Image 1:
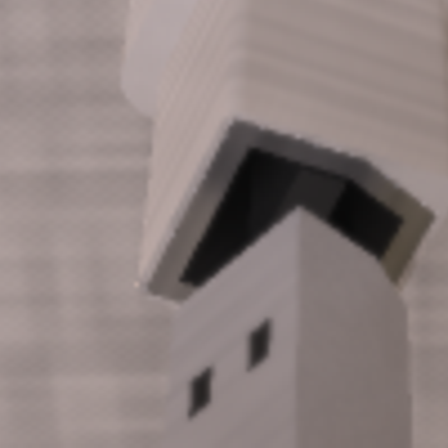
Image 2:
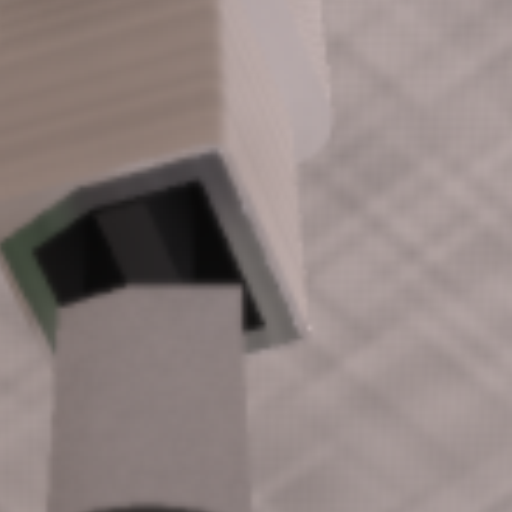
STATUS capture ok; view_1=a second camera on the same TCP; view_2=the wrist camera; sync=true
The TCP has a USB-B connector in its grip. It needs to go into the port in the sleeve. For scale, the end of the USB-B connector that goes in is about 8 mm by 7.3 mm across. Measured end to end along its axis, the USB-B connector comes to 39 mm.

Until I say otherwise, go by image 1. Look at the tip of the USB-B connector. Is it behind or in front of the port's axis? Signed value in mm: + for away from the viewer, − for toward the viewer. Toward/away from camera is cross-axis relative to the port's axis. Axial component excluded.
-0.6
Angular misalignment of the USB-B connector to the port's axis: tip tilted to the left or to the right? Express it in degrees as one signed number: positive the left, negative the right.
0
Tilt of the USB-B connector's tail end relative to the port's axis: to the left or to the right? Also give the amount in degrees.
0°
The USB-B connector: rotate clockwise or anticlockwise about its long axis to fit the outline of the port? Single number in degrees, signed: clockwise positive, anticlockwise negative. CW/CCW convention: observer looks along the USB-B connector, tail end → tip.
-20
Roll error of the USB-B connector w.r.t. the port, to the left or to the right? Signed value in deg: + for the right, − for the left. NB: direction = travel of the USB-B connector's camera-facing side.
20
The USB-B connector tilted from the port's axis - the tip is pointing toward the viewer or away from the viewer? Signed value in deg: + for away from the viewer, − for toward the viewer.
0
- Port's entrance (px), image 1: (296, 239)
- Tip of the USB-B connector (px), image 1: (300, 296)
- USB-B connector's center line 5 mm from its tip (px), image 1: (298, 397)
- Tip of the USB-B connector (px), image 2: (149, 355)
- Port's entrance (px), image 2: (144, 277)
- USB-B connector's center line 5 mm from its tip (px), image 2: (148, 459)
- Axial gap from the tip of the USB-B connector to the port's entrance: 3.6 mm
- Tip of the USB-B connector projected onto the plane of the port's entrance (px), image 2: (149, 287)
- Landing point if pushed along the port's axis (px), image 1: (301, 230)
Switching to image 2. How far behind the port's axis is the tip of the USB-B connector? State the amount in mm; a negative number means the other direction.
0.6
